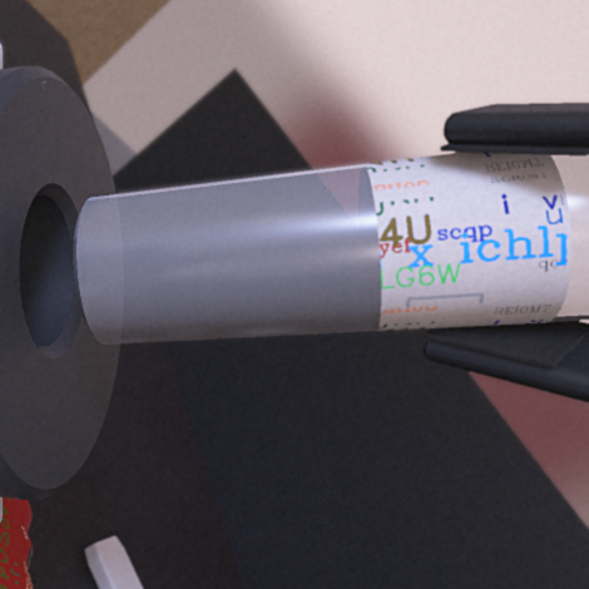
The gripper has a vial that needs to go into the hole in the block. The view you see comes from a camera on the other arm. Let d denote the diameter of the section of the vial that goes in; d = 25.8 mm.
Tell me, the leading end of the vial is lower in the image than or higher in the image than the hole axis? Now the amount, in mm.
0.1 mm lower
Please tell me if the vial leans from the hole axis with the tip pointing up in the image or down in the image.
down
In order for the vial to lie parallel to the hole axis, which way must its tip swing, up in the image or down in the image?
up
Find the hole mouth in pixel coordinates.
(57, 270)
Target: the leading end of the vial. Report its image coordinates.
(95, 271)
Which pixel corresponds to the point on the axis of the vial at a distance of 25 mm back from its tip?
(240, 258)
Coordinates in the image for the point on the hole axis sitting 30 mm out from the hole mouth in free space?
(226, 269)
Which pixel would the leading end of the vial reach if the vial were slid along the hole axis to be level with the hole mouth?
(56, 271)
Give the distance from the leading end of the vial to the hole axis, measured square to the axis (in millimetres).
0.2
